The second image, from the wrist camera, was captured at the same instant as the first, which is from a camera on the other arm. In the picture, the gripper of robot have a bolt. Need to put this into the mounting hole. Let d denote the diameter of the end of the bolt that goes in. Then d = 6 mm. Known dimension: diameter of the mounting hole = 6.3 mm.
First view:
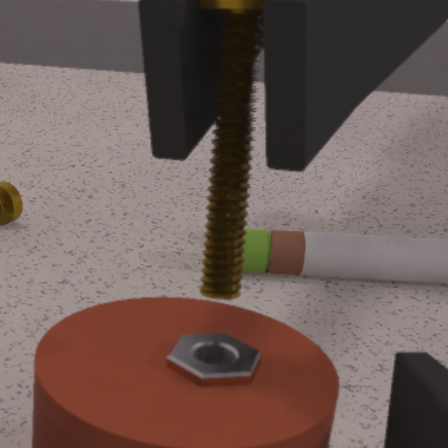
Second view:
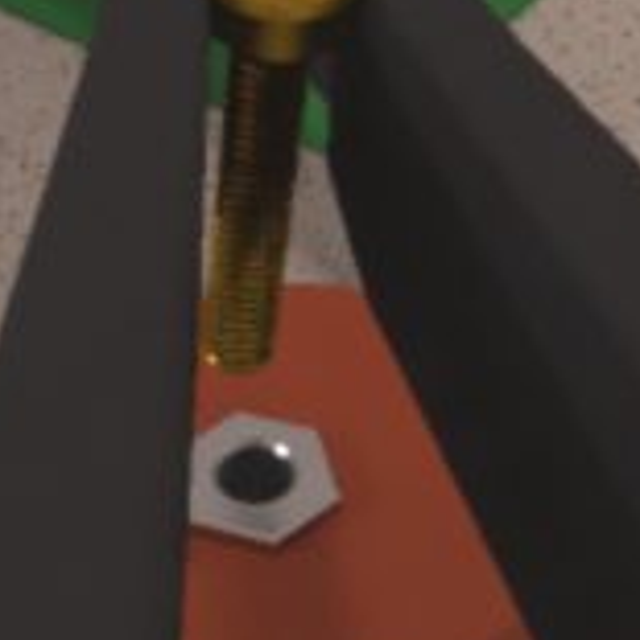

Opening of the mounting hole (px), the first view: [214, 352]
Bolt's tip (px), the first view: [220, 294]
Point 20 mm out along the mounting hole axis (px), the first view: [230, 227]
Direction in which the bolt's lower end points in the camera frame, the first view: [-0.03, 0.95, 0.31]
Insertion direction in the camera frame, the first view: [-0.03, 0.88, 0.48]
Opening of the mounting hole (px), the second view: [254, 471]
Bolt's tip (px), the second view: [238, 346]
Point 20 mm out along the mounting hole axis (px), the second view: [245, 286]
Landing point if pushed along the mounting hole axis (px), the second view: [243, 445]
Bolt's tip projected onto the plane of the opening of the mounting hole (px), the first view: [211, 362]
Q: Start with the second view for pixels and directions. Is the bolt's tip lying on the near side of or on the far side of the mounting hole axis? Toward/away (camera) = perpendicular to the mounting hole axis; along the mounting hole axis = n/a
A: Far side
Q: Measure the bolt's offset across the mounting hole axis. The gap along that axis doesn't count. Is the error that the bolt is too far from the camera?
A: Yes
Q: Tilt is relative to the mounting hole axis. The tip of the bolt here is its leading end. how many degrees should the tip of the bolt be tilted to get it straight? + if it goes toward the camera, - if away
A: +9°
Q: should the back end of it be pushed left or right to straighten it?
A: left
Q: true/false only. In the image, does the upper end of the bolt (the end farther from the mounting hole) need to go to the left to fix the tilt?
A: true
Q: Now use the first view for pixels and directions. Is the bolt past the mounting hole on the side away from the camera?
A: No
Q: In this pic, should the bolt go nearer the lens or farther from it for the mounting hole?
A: Farther
